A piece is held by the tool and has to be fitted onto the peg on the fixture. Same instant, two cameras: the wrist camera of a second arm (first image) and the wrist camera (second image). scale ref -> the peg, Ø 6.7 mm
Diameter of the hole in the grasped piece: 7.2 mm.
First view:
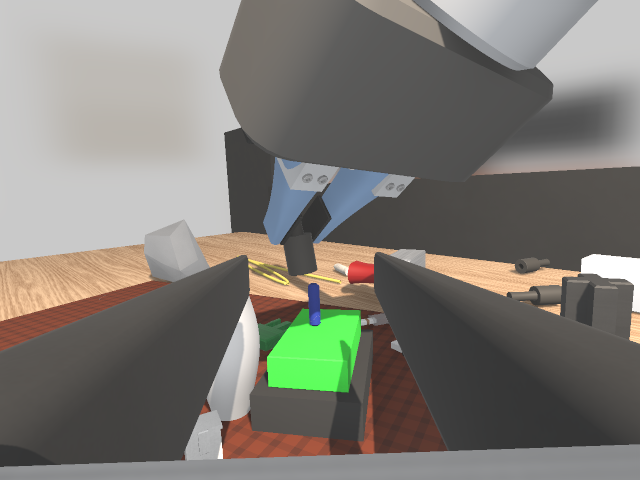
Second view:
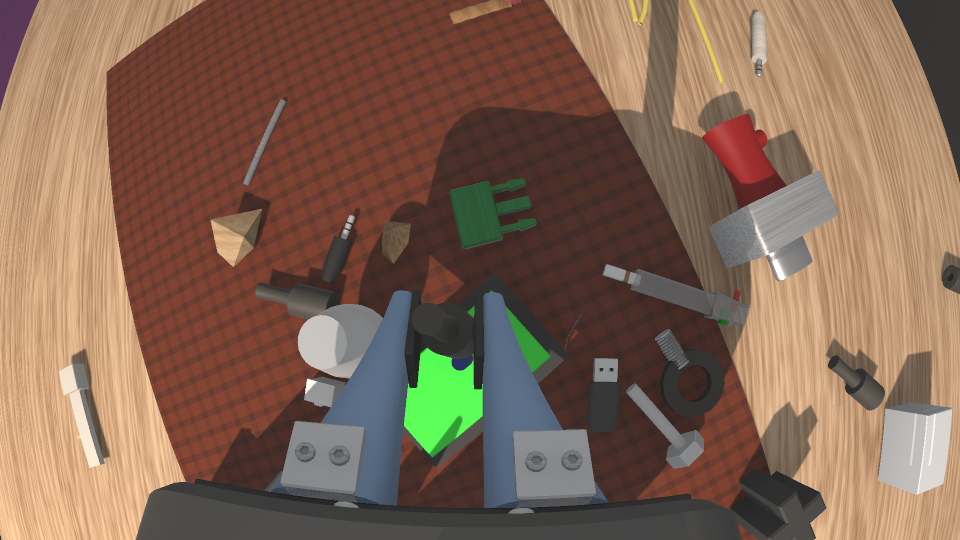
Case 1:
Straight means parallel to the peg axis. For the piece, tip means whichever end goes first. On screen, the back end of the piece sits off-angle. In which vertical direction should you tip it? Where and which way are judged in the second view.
Down

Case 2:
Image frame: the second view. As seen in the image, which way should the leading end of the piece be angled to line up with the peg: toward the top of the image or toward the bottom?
top

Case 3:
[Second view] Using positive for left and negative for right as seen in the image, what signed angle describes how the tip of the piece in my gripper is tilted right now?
-4.5°

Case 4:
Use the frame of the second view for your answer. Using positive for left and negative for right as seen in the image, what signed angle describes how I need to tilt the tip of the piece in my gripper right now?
4.5°

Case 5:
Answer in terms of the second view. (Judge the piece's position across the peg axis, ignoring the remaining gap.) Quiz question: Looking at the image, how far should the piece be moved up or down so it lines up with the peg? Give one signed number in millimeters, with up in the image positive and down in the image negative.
-10.5 mm
